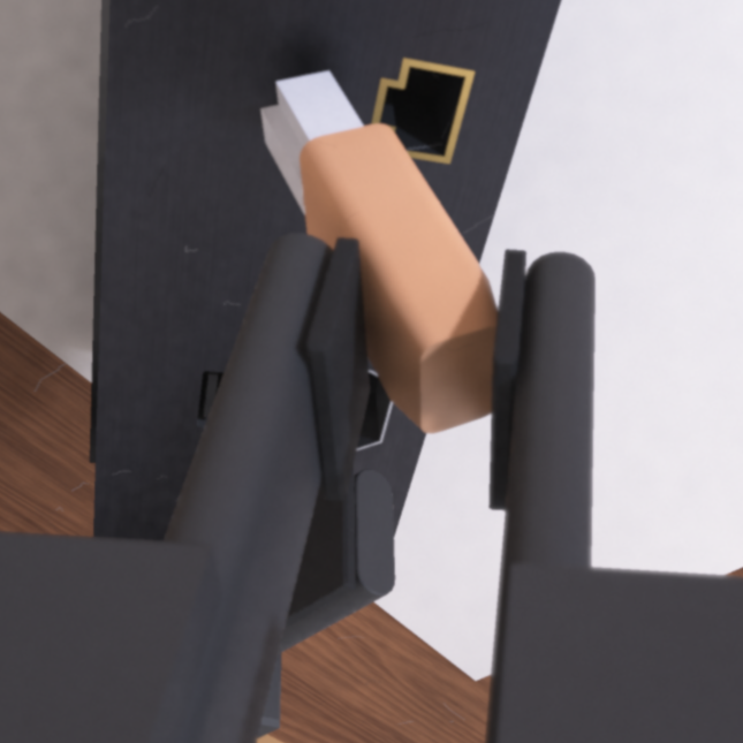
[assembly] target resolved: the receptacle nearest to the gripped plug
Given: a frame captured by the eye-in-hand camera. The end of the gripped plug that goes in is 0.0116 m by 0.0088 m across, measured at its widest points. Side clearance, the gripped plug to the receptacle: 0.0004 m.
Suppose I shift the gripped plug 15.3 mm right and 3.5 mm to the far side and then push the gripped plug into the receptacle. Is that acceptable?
Not yet. Tilt the gripped plug's tail end 17.5° left and 4.9° to the near side, pivoting on its leading end. Turn it 13.2° clockwise, as seen from its tail end. Then make that move, and slide it straight in.
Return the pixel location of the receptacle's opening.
[427, 112]
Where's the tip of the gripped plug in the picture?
[306, 115]
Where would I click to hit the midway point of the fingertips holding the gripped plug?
[433, 321]
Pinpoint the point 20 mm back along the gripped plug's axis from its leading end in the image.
[364, 215]
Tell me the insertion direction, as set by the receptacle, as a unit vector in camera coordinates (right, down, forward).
[-0.18, -0.72, 0.67]
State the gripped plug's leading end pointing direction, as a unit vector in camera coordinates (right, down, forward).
[-0.46, -0.71, 0.53]
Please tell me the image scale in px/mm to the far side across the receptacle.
6.7
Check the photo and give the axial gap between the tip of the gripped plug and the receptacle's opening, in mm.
4.4
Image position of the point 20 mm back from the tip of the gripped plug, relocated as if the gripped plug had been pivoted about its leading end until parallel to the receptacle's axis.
[309, 213]
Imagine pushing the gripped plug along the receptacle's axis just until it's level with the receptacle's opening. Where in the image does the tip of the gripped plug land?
[305, 96]
